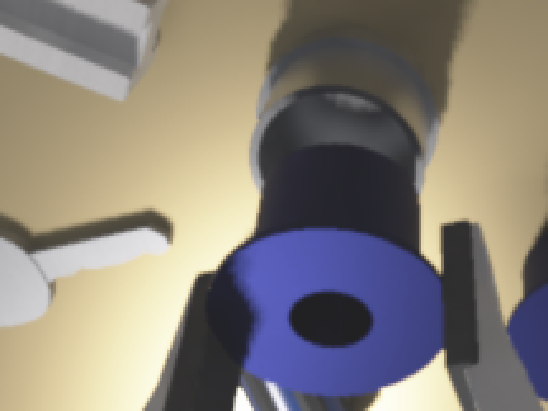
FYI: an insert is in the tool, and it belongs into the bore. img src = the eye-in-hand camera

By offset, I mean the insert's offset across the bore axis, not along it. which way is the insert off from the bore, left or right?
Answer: right
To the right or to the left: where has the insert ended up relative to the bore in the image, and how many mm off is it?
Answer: To the right, 2.3 mm
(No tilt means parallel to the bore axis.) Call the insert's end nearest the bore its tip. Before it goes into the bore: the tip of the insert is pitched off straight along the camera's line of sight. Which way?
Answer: Toward the lens
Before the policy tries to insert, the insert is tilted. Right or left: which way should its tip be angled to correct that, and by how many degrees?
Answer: Right, 5 degrees
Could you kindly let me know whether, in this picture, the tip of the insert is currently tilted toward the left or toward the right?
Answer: The tip is tilted toward the left.
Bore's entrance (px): (337, 167)
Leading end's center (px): (341, 207)
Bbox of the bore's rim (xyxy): [257, 93, 415, 234]
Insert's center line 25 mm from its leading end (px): (332, 310)
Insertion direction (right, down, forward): [-0.02, -0.59, 0.81]
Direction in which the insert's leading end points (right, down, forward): [-0.06, -0.72, 0.70]
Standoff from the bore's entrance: 13.4 mm
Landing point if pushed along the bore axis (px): (349, 171)
